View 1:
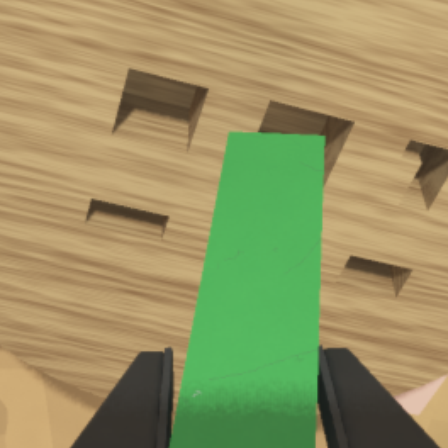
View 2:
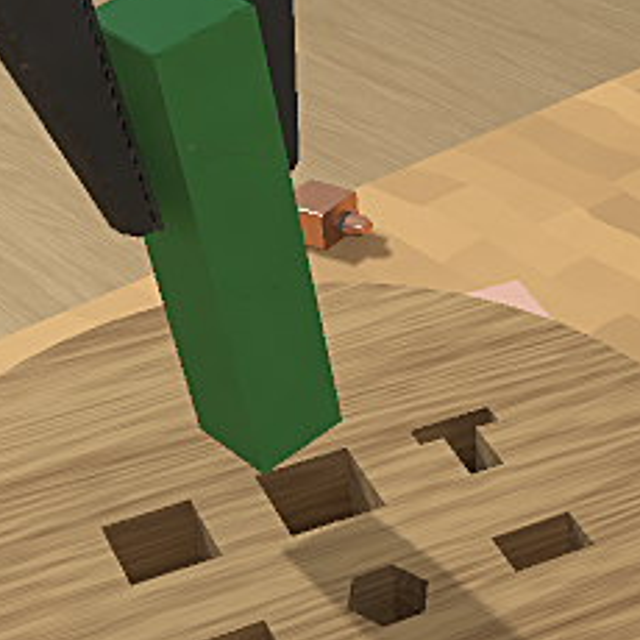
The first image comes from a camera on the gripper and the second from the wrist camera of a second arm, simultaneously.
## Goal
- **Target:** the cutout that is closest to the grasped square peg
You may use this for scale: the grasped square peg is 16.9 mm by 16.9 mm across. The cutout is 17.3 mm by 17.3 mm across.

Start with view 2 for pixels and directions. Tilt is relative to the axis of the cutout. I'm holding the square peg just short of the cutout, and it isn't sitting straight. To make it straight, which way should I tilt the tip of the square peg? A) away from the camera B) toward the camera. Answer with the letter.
B

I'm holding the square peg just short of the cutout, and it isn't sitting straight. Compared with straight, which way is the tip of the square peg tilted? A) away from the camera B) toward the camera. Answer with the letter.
A

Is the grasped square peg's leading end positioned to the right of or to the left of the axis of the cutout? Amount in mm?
6.9 mm left

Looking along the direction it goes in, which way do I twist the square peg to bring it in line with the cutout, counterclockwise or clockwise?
Twist it 17.4° clockwise.

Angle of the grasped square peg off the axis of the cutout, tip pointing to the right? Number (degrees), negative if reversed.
5.8

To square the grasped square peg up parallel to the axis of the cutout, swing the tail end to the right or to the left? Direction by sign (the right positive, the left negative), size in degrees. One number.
5.8

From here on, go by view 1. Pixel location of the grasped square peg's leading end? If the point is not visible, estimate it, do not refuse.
(275, 171)

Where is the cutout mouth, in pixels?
(297, 146)

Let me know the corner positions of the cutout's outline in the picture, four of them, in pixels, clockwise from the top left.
(270, 100), (355, 121), (322, 189), (242, 170)

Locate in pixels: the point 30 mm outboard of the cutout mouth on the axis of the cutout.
(308, 246)

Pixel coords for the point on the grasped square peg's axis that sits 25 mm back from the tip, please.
(265, 260)

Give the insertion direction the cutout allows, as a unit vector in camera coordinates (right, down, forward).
[0.04, -0.65, 0.76]

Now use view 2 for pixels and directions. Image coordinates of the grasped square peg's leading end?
(271, 426)

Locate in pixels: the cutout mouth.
(319, 490)

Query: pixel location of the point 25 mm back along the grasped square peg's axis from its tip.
(241, 307)

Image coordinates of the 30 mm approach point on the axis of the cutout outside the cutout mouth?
(307, 350)

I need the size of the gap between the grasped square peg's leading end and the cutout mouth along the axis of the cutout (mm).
14.5

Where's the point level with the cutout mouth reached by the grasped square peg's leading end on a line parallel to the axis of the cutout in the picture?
(279, 491)

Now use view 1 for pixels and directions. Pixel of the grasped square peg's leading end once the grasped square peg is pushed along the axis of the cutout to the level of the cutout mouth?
(271, 127)
